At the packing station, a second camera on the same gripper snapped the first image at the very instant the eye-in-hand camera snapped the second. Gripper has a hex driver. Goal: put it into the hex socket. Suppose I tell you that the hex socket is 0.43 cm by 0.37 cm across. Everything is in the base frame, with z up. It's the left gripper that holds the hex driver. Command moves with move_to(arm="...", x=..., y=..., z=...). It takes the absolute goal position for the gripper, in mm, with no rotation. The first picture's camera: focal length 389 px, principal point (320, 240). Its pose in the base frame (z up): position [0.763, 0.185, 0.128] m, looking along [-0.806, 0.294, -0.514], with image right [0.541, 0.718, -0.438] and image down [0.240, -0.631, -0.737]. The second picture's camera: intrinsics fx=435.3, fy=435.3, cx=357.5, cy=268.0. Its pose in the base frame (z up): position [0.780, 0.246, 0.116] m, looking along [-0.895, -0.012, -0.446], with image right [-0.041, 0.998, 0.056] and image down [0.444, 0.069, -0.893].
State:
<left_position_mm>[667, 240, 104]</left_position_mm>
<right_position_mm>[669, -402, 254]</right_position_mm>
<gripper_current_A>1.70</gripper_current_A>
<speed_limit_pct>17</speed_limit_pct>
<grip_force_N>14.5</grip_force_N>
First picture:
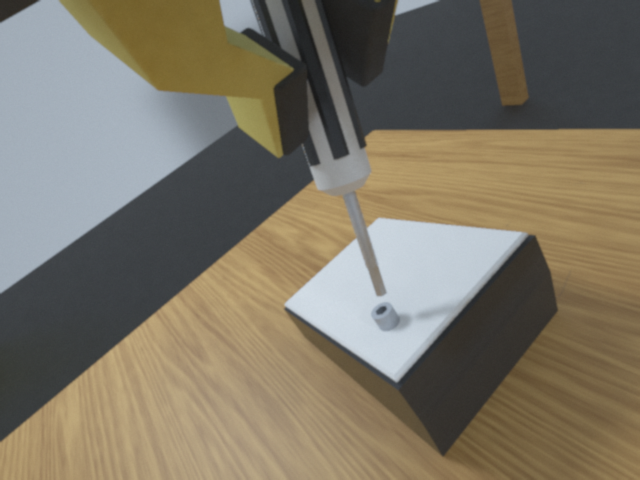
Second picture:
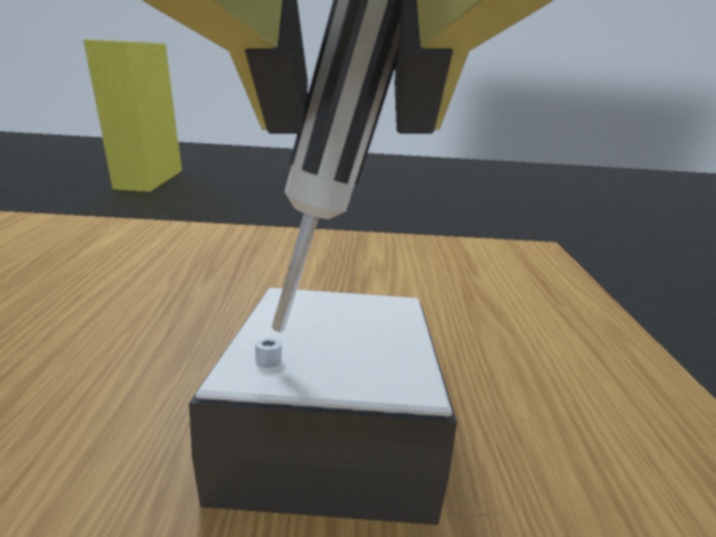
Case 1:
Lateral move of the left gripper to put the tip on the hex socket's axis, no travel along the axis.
move_to(arm="left", x=666, y=237, z=104)

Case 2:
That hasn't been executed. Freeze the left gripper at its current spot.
move_to(arm="left", x=667, y=240, z=104)
